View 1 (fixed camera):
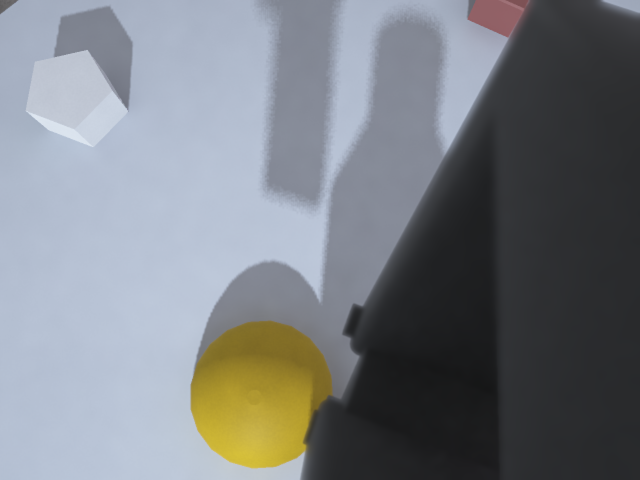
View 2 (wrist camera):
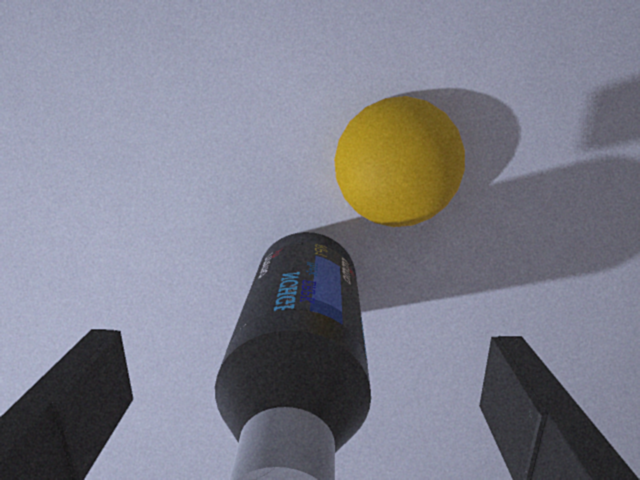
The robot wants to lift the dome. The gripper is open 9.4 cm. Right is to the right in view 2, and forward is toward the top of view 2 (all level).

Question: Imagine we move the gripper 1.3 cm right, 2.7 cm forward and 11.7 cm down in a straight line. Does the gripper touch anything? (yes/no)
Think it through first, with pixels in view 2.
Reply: Path of the gripper's tip: (304, 368) to (342, 174)
Height above the table: 11.4 cm to -0.2 cm
After 9.2 cm, a finger hits the dome at (447, 179).
Answer: yes
